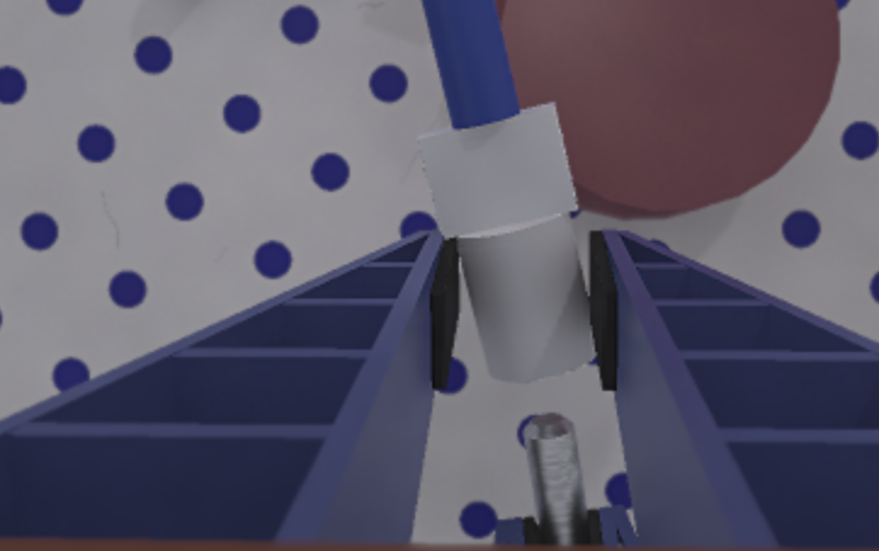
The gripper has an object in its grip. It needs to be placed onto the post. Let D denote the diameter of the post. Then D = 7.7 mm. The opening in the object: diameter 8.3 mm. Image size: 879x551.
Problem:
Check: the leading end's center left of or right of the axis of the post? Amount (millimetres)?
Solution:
0.9 mm right

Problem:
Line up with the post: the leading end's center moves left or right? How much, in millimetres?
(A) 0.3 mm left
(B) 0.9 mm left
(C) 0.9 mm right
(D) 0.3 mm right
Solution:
B

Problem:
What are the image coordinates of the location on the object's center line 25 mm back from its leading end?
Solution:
(504, 196)

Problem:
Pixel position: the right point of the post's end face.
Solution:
(563, 417)

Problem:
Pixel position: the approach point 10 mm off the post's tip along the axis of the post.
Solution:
(536, 355)

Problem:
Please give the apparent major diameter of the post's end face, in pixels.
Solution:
32

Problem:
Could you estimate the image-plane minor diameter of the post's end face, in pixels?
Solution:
12

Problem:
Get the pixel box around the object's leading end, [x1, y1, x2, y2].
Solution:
[488, 339, 600, 383]

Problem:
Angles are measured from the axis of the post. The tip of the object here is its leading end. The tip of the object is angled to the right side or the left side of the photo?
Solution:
It is angled to the right side.

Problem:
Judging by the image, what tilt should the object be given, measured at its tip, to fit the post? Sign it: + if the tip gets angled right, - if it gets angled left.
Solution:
-4°

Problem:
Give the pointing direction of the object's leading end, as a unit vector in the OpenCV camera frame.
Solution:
[0.23, 0.96, 0.16]

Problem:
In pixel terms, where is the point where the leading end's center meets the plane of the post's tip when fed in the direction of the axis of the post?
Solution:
(553, 420)

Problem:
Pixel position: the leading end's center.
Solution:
(544, 360)

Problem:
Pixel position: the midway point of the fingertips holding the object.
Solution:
(523, 271)

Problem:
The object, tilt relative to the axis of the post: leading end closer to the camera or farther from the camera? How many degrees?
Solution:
1° closer
